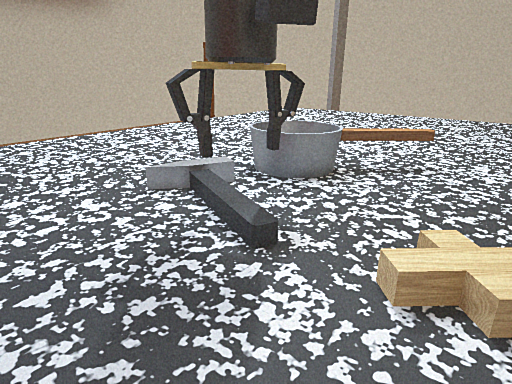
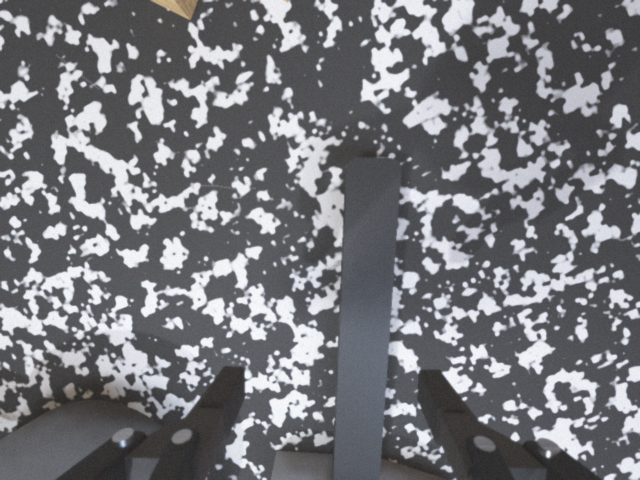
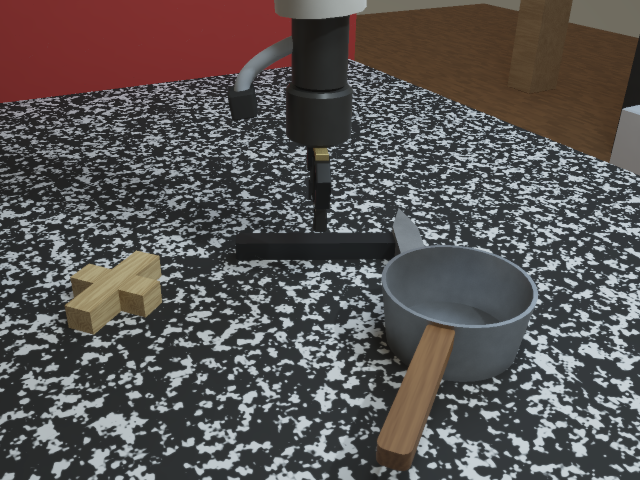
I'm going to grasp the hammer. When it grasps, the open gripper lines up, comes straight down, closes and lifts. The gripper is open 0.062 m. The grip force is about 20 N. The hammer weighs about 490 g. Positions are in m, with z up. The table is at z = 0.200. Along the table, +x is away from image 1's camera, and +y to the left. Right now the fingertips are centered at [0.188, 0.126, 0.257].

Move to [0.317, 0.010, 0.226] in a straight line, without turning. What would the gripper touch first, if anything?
The pan
